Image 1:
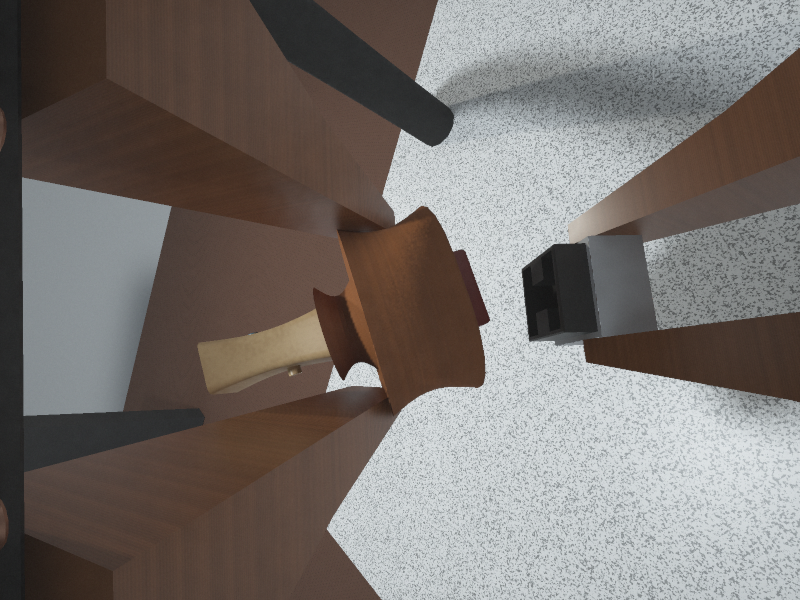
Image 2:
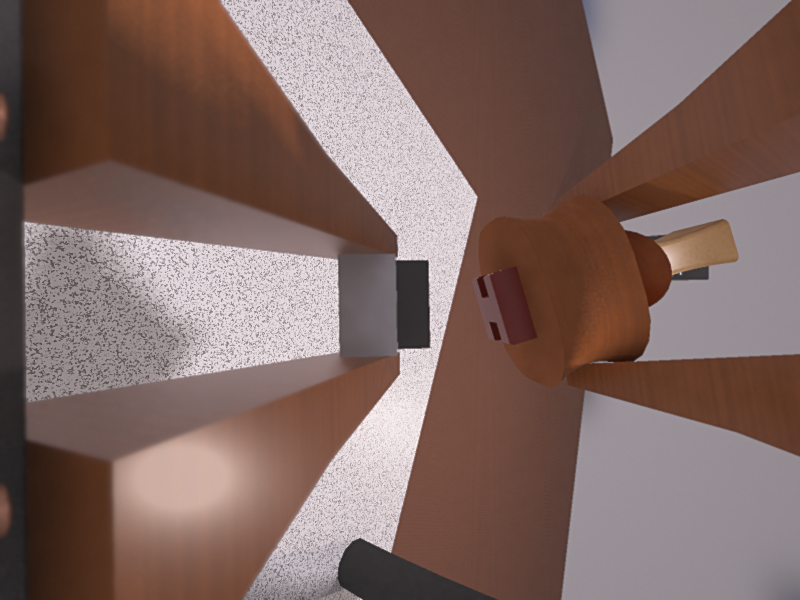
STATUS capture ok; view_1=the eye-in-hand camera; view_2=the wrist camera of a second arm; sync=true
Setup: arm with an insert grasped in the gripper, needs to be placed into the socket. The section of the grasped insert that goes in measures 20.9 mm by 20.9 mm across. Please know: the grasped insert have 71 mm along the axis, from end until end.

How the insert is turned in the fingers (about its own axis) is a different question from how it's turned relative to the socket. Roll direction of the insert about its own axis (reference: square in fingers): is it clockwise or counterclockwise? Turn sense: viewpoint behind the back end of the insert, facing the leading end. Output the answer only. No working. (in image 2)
Counterclockwise

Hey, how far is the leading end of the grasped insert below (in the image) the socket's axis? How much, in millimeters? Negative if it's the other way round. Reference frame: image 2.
2

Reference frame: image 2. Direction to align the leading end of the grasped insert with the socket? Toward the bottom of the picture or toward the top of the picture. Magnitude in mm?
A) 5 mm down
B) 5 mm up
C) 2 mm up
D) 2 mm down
C

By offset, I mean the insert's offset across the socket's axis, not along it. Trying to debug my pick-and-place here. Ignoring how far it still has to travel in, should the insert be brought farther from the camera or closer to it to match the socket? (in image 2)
Closer

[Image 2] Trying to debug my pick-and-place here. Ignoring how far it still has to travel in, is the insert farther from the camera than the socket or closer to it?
Farther

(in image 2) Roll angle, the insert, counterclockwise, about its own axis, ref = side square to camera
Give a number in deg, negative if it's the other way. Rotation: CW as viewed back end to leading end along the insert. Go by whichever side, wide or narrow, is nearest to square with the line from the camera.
5
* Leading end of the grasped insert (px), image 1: [468, 292]
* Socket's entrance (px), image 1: [539, 296]
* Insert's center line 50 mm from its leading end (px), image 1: [298, 345]
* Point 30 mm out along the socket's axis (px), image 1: [436, 299]
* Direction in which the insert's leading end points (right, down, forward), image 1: [0.95, -0.29, 0.13]
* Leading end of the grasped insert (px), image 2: [489, 309]
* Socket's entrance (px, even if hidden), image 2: [423, 304]
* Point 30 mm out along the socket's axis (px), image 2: [522, 302]
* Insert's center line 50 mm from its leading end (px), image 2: [639, 264]
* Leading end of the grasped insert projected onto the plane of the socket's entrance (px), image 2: [423, 311]
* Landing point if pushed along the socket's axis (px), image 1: [536, 290]

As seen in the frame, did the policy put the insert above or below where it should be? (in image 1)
Above

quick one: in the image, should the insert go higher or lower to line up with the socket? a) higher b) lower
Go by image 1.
b
